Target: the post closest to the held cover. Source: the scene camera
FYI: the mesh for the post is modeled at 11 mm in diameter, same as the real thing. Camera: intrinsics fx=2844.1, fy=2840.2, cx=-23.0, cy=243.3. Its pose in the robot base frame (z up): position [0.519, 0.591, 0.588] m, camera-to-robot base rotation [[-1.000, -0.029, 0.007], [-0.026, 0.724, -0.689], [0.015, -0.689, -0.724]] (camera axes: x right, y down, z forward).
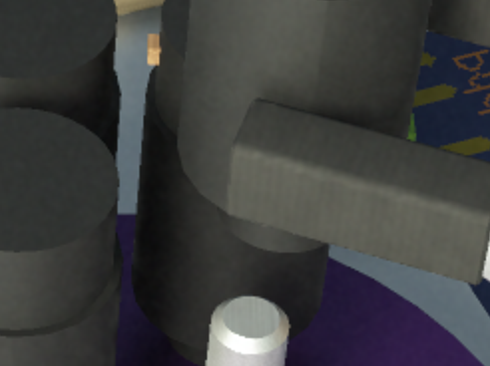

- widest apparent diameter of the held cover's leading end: 134 px
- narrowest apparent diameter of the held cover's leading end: 94 px
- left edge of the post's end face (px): [222, 313]

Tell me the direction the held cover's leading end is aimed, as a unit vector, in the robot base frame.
[0.00, 0.00, -1.00]
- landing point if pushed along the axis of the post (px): [268, 313]

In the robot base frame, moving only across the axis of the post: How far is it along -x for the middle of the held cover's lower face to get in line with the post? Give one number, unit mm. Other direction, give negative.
-2.4

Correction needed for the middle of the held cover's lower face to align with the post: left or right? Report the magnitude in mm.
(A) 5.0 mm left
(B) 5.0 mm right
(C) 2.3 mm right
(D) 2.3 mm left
D

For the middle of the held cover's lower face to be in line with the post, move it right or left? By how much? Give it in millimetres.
left, 2.3 mm
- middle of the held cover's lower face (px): [282, 205]

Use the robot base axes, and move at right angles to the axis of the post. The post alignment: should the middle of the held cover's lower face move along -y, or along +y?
+y
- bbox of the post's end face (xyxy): [222, 296, 279, 338]
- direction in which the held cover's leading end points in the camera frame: [-0.02, 0.69, 0.72]

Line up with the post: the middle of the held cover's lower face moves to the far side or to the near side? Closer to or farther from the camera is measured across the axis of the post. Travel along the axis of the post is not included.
near side

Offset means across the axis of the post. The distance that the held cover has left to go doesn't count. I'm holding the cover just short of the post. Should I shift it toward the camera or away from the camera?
I should shift it toward the camera.
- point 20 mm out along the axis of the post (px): [263, 217]

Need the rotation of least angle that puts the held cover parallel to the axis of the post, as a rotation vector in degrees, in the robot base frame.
[0, 0, 0]
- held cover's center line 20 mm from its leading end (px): [297, 97]
